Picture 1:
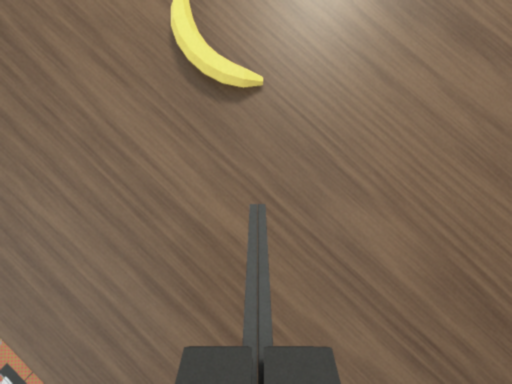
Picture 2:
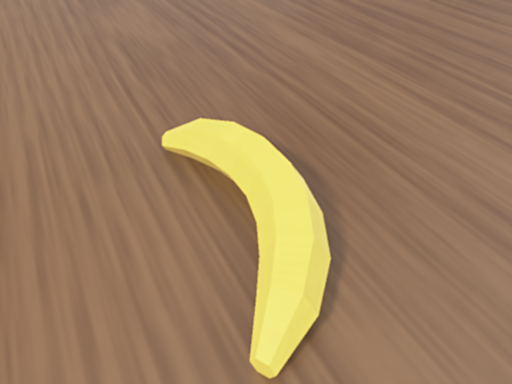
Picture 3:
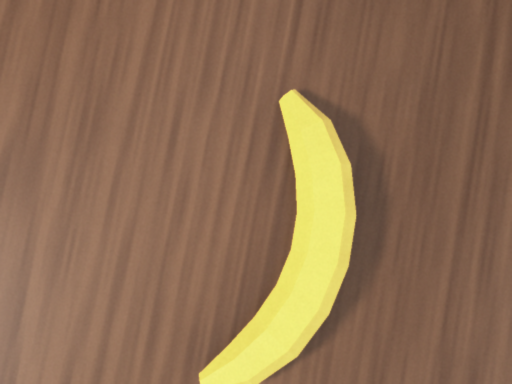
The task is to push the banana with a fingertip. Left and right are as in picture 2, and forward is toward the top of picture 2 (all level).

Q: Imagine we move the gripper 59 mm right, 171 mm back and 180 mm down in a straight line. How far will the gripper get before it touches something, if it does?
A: About 246 mm
